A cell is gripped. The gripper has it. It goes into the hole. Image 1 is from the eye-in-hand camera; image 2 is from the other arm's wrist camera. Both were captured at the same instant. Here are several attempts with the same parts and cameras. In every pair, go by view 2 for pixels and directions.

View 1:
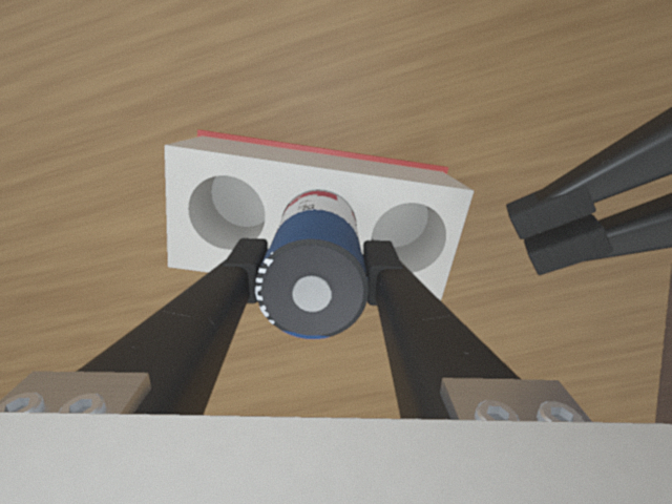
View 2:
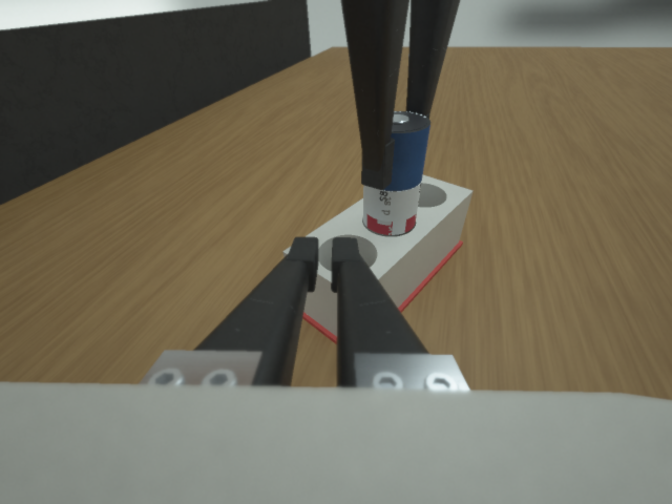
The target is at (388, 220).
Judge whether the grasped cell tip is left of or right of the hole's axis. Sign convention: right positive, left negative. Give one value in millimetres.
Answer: 0
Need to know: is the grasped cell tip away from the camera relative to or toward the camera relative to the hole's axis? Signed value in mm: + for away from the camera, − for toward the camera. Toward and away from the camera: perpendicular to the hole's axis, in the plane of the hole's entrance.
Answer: 0
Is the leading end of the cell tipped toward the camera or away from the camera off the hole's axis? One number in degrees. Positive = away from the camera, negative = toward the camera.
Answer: 0
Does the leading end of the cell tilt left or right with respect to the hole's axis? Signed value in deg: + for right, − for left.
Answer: 0

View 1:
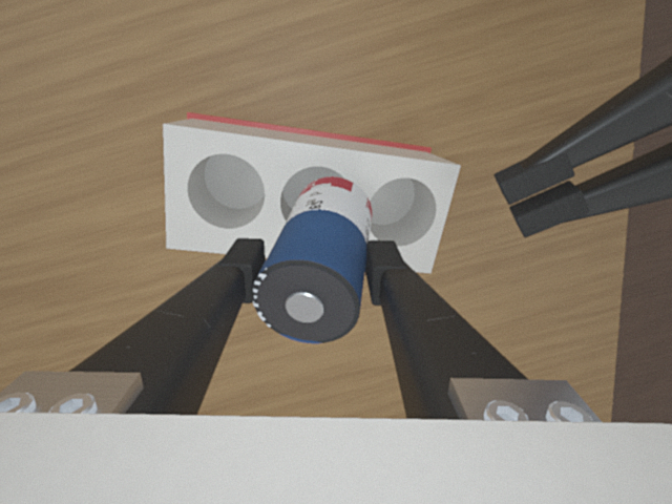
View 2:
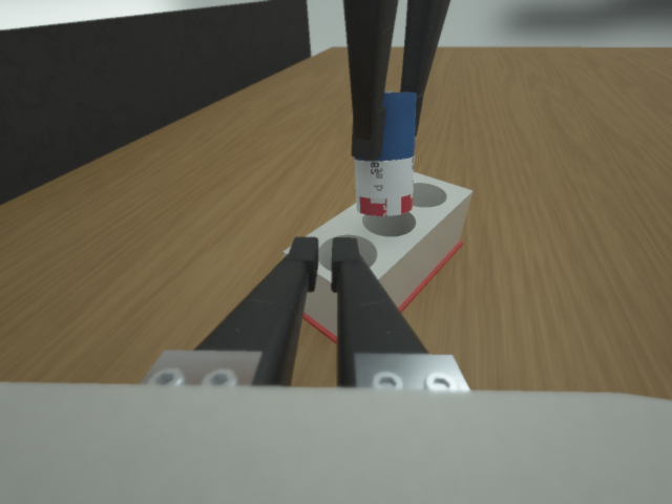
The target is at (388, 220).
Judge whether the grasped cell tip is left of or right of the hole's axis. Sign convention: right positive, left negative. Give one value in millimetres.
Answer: -4
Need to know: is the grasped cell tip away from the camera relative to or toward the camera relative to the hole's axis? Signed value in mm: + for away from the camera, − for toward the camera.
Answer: -6
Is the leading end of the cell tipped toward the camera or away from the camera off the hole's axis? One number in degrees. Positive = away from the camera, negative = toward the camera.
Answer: -17
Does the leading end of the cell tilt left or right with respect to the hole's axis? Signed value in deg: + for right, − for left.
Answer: 4

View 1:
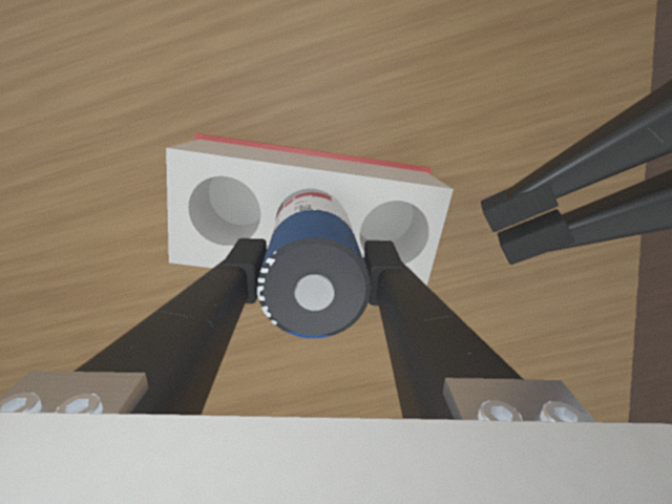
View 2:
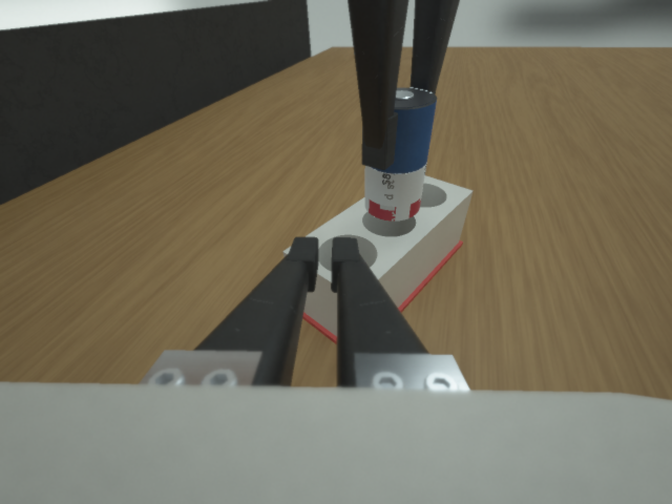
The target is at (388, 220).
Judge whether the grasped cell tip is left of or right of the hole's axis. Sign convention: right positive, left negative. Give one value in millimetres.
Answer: 1
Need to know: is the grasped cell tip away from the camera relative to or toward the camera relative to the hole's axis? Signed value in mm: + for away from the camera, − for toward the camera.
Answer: -2
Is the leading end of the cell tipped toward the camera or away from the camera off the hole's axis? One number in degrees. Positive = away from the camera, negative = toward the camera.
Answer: 2
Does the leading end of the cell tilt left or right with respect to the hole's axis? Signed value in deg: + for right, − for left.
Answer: 0

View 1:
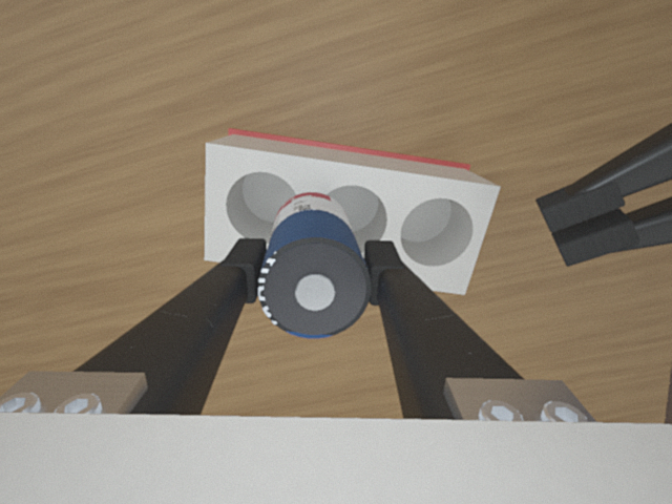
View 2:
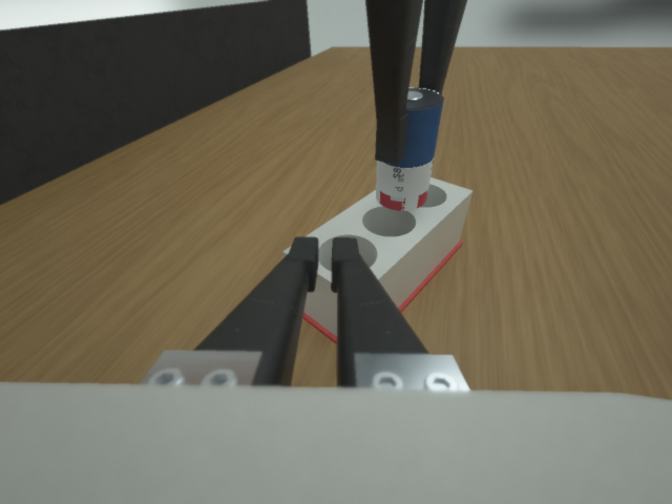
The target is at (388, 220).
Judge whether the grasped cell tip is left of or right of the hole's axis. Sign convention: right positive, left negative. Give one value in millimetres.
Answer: 6
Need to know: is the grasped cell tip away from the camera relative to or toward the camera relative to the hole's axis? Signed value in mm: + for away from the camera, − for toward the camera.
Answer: 17
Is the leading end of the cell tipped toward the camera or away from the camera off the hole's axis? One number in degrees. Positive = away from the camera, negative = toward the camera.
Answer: 4
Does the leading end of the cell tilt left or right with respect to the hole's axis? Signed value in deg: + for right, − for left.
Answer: 0

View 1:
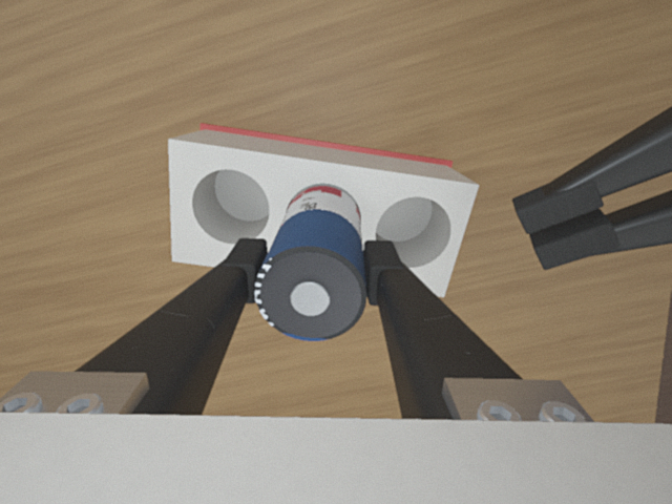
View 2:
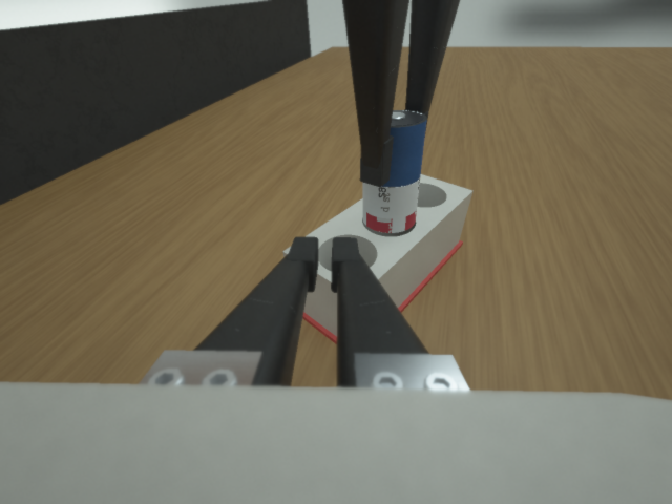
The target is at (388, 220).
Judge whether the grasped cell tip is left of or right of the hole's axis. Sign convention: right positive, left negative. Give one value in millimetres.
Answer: 0
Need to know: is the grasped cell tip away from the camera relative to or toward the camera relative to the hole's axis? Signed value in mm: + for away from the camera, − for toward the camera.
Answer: 0
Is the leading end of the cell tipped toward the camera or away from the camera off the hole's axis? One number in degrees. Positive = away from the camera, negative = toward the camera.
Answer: -3
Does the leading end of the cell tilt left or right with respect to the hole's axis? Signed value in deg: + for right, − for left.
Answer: 2

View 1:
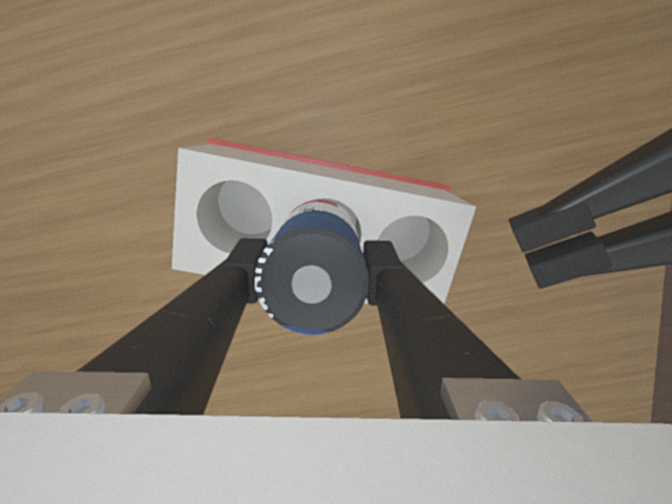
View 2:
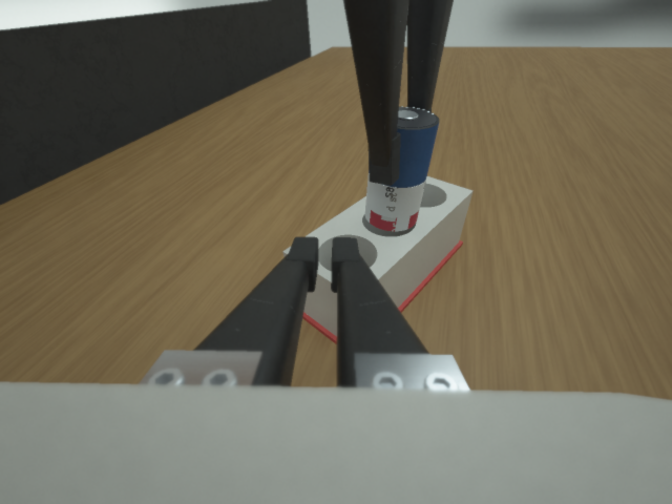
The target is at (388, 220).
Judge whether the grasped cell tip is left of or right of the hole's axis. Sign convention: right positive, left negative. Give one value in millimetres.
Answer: 1
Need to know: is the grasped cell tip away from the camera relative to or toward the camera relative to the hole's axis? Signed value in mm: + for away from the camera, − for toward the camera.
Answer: 2
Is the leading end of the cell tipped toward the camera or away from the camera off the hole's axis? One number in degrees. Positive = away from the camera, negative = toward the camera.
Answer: 1
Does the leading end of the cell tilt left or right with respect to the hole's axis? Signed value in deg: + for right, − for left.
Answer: -3
